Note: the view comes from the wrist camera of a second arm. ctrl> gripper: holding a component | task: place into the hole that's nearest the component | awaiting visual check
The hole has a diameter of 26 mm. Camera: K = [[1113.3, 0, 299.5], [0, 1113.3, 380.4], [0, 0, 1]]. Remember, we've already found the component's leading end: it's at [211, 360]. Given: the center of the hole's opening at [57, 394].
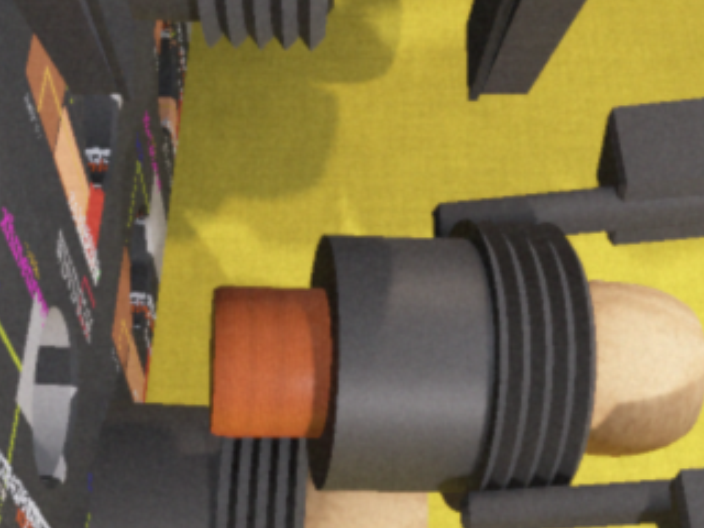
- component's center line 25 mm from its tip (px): [368, 364]
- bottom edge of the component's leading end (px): [210, 431]
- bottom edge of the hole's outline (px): [52, 482]
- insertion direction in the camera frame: [-1.00, -0.05, 0.02]
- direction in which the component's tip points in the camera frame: [-0.99, -0.02, -0.12]
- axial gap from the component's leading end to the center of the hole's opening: 21.6 mm
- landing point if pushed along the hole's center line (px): [74, 353]
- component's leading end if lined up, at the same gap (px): [202, 402]
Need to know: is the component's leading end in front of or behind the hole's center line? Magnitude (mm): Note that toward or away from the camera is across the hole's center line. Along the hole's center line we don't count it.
10.0 mm behind
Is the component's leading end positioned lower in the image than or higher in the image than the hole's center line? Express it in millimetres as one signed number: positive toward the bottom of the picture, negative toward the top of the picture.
-6.4
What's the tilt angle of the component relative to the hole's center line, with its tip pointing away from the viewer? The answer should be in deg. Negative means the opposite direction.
-8
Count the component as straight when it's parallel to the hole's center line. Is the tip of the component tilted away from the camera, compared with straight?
No
